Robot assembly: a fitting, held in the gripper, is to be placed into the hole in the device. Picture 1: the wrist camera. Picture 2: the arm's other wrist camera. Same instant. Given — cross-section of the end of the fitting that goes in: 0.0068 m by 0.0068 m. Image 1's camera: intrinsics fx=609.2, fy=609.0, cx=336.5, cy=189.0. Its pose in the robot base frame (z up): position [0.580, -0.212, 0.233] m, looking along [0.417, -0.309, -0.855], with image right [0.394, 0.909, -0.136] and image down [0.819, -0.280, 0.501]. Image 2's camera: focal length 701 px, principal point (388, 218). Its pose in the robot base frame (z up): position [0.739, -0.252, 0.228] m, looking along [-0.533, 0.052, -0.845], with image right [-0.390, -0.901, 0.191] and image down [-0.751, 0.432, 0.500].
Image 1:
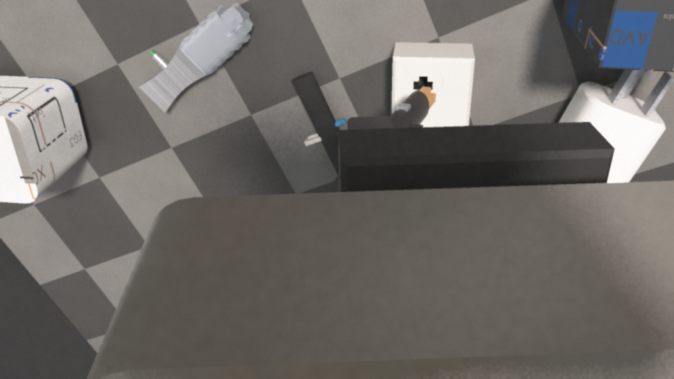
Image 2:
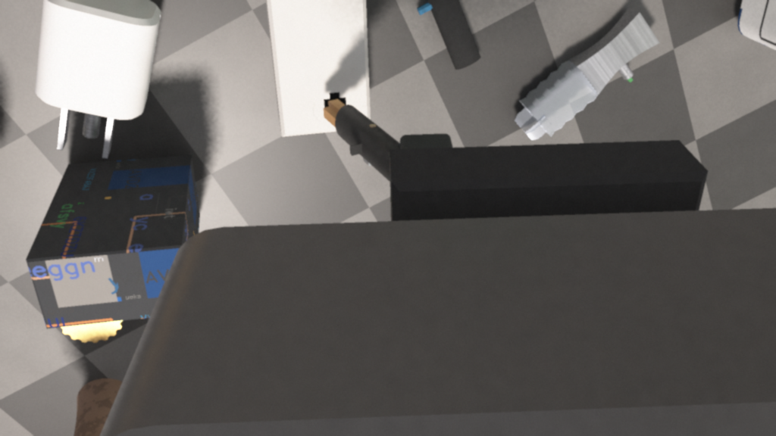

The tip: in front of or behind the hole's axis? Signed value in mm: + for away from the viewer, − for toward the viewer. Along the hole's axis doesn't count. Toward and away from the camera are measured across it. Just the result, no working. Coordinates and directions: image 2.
-1.2
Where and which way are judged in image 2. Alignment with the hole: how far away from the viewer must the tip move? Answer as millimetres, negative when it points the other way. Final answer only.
1.2
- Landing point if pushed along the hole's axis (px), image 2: (330, 101)
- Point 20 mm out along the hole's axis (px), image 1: (422, 106)
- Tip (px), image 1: (426, 95)
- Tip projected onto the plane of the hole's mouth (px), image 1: (427, 87)
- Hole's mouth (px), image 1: (423, 85)
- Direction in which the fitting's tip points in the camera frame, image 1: [0.41, -0.46, 0.79]
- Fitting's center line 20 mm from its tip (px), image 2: (361, 134)
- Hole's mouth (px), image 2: (335, 103)
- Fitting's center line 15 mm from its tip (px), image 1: (413, 110)
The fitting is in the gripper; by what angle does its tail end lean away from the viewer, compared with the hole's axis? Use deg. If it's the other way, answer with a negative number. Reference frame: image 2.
4.7
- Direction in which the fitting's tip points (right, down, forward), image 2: [-0.46, -0.46, 0.76]
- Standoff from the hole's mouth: 7.9 mm
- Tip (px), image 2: (333, 110)
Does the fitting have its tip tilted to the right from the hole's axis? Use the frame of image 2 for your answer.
No
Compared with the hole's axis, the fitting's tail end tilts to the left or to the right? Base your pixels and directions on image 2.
Right
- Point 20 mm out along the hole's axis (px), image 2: (343, 127)
